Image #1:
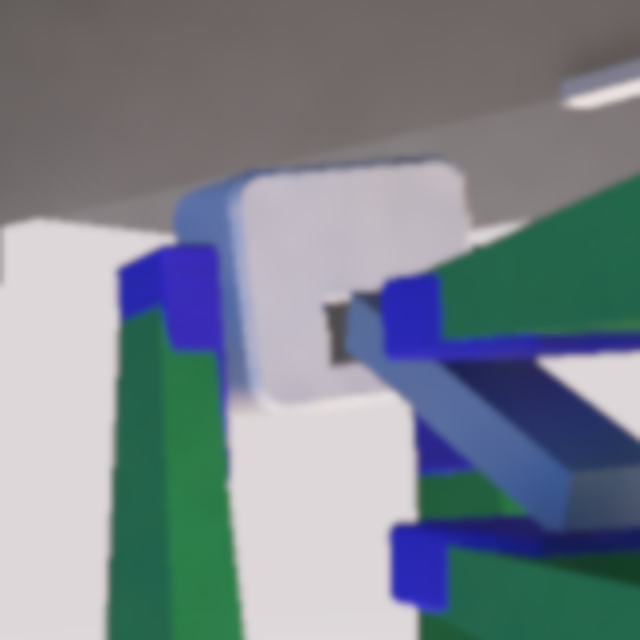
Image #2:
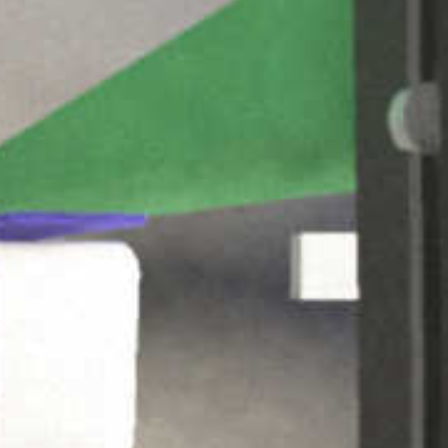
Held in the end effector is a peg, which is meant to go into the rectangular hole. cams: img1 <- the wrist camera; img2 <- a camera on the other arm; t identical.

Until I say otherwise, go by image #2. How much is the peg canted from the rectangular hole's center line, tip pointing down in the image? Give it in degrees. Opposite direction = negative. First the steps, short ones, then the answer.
Tip at (296, 266)
10 mm back along its center line: (367, 266)
If it were straight, that would be at (353, 266)
The difference has a component of 0.6 px down in the image
At about 7.0 px/mm, that's 0.6 / 7.0 = 0.1 mm
Its tail end leans asin(0.1 / 10) = 1° that way, so its tip points up in the image
Answer: -1

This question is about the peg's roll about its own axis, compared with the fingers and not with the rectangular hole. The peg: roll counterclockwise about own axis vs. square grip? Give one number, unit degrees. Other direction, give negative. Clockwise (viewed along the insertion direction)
3

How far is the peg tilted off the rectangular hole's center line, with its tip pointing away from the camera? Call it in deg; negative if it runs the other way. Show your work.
Tip at (296, 266)
10 mm back along its center line: (367, 266)
If it were straight, that would be at (353, 266)
The difference has a component of 18.2 px closer to the camera
At about 4.81 px/mm, that's 18.2 / 4.81 = 3.8 mm
Its tail end leans asin(3.8 / 10) = 22° that way, so its tip points farther from the camera
Answer: 22
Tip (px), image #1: (391, 317)
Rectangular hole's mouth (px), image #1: (370, 327)
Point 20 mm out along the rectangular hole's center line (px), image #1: (450, 319)
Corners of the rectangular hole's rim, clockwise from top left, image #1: (324, 300), (408, 291), (415, 354), (332, 364)
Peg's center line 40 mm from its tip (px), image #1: (604, 491)
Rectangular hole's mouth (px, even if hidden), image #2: (106, 352)
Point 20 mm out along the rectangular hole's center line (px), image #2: (233, 348)
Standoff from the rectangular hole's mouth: 30.7 mm
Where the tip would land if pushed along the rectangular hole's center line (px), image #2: (105, 266)
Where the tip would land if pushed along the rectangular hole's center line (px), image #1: (274, 330)
